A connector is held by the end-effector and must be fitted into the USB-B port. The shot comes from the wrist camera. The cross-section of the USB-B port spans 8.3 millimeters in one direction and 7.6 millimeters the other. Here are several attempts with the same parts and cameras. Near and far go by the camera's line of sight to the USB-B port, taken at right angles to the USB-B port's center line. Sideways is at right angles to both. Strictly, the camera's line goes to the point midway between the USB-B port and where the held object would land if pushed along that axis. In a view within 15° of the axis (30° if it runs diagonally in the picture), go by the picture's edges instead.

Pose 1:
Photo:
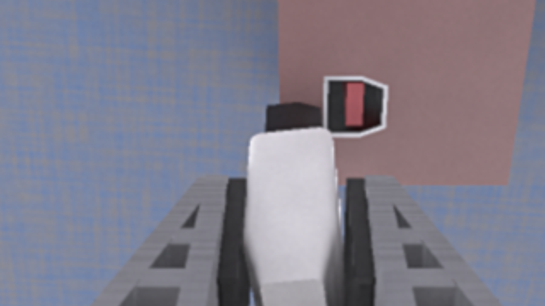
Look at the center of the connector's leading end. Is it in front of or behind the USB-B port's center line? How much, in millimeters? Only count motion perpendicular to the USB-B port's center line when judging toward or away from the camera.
behind, 2 mm

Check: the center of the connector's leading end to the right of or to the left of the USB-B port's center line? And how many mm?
left, 8 mm

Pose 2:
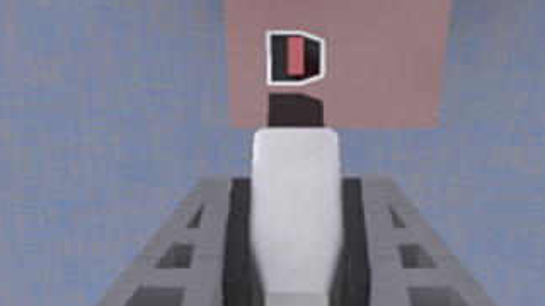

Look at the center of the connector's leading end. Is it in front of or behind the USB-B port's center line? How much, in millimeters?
0 mm

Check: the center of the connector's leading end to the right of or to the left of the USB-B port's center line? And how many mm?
0 mm

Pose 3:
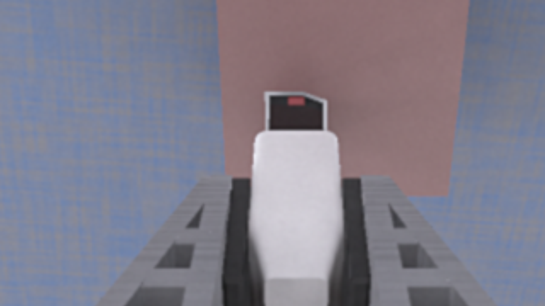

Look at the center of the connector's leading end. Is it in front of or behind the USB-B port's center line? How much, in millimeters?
0 mm

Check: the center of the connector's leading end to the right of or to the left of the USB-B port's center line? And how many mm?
0 mm

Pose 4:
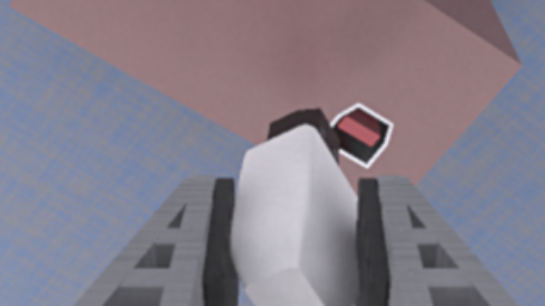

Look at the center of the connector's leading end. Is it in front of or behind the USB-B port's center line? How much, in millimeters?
in front, 6 mm

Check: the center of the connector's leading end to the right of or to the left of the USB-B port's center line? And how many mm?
left, 8 mm

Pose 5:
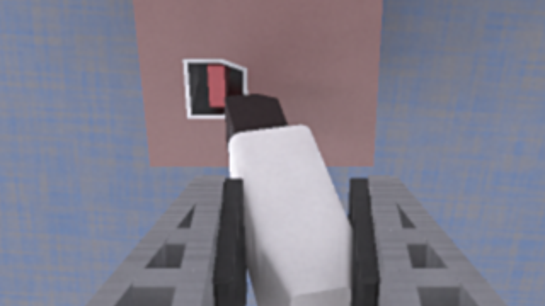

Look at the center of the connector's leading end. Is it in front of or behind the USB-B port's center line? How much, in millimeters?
behind, 1 mm

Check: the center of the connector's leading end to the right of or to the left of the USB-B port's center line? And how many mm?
right, 5 mm

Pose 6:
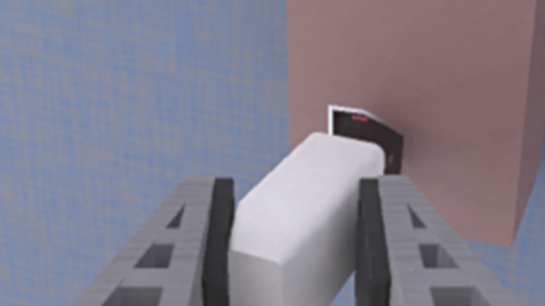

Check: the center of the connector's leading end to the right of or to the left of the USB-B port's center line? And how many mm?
right, 3 mm

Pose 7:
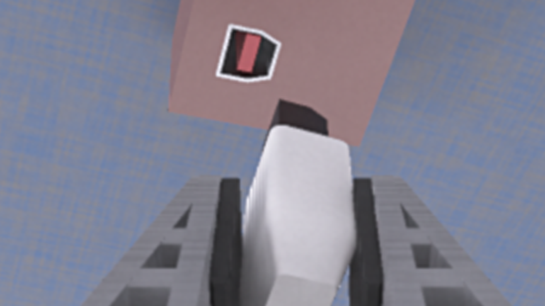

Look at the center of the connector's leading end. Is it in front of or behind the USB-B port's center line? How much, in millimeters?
behind, 1 mm

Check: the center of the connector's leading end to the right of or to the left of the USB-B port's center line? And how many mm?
right, 5 mm

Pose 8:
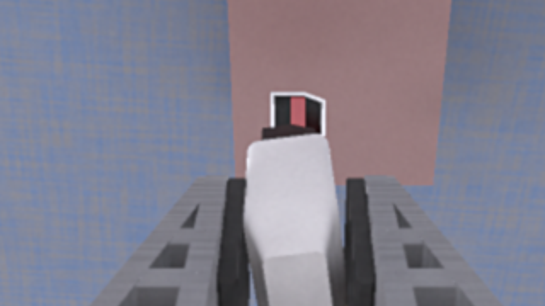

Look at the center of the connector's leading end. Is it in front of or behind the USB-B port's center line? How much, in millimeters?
in front, 4 mm

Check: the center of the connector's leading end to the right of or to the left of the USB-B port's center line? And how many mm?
left, 1 mm
